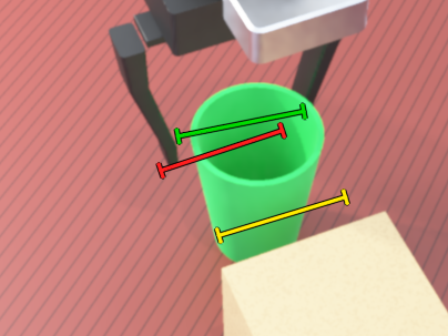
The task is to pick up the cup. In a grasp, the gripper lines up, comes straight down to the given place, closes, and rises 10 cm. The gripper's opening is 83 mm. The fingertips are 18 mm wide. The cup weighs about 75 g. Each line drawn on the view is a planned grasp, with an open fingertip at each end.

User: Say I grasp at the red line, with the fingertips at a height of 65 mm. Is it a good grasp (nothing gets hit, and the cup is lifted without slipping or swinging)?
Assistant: No.
